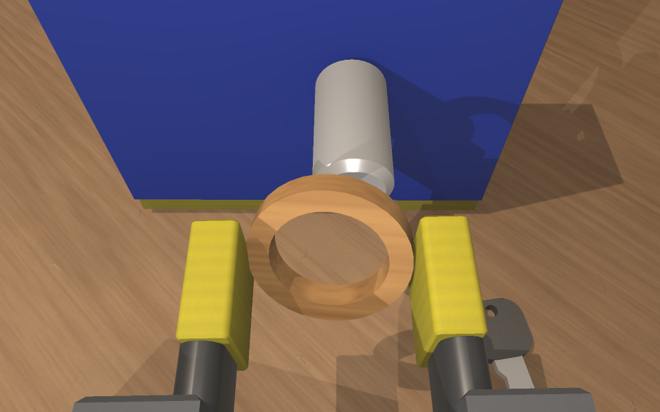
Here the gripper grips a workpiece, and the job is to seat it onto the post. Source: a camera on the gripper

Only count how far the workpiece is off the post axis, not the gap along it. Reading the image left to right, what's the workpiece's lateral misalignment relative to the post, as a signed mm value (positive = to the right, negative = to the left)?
-5 mm
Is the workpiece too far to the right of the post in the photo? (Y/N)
N
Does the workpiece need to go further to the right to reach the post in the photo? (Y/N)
Y
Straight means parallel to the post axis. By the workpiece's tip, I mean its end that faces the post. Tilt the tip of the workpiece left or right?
Left
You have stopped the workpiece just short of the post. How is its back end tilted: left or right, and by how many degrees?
Left, 6°
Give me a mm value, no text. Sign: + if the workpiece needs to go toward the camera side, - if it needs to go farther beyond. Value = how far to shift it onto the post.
-7
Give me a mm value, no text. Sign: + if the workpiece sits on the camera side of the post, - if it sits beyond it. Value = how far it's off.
7
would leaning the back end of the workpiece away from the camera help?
yes
